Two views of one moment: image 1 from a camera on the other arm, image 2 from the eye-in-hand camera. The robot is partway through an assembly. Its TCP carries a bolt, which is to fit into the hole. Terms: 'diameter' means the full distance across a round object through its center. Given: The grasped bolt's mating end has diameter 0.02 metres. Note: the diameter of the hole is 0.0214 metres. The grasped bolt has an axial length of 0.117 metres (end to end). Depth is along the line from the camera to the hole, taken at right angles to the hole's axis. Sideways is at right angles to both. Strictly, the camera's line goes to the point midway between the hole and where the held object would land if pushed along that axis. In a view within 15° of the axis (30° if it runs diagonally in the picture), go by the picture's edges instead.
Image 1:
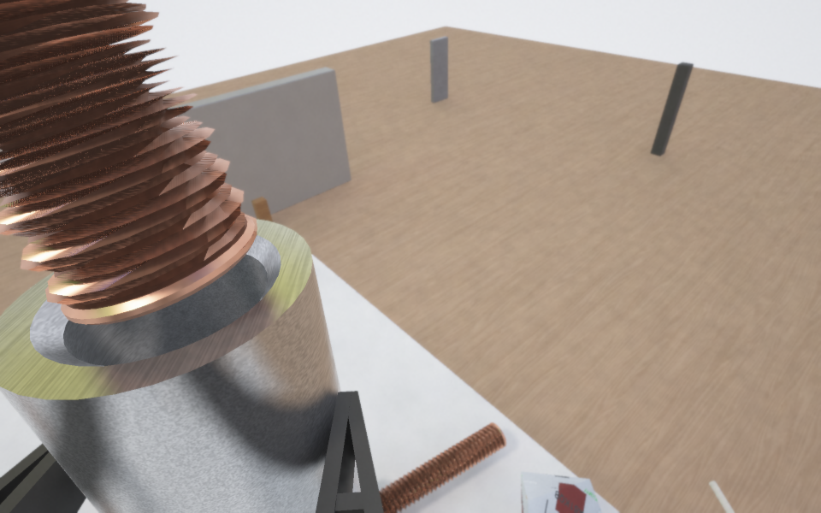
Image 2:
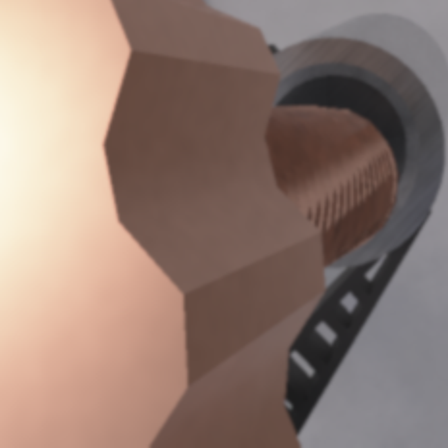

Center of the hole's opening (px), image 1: (166, 283)
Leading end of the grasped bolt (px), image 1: (169, 267)
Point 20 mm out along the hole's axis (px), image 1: (86, 99)
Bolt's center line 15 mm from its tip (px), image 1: (83, 126)
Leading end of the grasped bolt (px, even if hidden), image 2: (330, 180)
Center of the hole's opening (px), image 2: (332, 151)
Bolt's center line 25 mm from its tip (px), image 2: (280, 192)
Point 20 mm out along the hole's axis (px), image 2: (311, 180)
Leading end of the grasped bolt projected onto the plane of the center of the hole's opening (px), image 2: (333, 175)
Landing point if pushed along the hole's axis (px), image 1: (180, 293)
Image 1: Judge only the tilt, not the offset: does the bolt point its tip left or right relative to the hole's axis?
Right
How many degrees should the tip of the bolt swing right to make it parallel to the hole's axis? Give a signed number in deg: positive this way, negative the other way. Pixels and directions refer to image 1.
-7
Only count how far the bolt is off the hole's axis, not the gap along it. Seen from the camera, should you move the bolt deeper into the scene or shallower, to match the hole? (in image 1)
Deeper
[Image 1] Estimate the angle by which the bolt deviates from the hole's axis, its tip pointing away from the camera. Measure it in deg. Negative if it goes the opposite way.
-7
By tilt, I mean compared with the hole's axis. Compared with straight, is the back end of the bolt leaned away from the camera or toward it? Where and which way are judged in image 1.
Away from the camera
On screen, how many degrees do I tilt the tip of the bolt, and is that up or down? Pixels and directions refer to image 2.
8°, up
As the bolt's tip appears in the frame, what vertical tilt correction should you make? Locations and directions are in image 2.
Tip tilted up
